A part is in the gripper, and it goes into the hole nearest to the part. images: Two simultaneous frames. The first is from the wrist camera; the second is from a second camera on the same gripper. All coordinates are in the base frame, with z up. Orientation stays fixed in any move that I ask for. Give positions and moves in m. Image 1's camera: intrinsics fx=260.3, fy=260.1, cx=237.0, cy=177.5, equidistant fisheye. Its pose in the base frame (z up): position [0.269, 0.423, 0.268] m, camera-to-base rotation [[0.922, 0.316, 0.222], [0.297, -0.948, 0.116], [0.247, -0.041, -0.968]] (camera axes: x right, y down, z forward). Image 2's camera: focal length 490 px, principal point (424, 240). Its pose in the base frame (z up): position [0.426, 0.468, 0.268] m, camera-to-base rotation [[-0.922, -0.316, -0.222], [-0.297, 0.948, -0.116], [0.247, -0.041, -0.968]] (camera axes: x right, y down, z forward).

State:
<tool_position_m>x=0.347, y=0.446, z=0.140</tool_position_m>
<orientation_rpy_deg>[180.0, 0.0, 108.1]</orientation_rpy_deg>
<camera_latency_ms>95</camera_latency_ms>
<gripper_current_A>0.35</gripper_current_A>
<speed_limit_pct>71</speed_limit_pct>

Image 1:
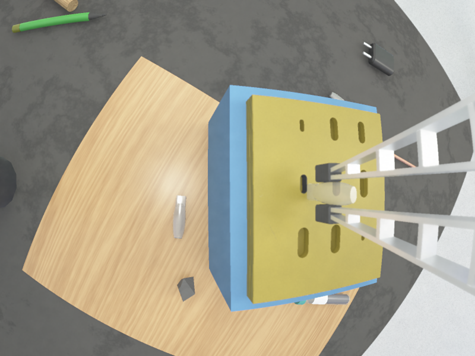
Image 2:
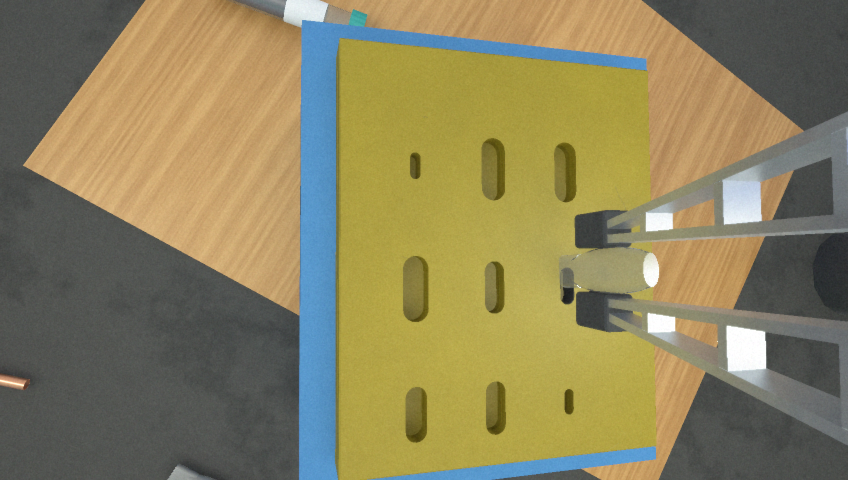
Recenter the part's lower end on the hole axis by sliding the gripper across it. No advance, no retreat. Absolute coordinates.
x=0.343, y=0.450, z=0.140
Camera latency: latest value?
95 ms
